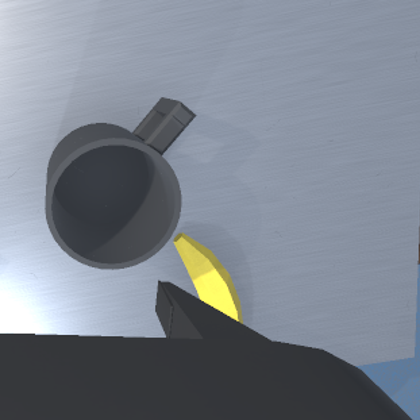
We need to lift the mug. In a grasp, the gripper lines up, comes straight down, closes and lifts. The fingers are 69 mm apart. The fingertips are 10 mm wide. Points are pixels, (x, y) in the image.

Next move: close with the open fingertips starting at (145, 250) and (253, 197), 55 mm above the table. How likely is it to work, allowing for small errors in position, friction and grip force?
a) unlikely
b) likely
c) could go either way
a
